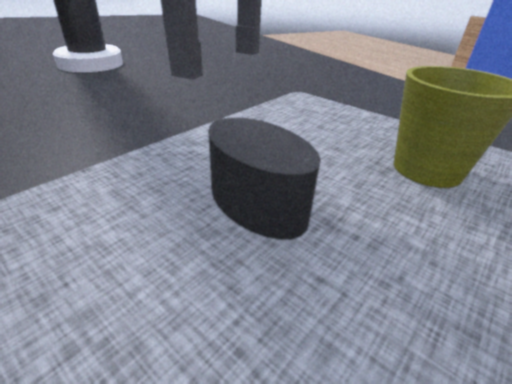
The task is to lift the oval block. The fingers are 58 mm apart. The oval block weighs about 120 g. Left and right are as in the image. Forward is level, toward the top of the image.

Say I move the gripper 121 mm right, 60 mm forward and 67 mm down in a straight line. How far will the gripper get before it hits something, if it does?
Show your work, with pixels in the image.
Path of the gripper's tip: (221, 62) to (369, 133)
Height above the table: 79 mm to 12 mm
Nothing is in the way.
Answer: All the way
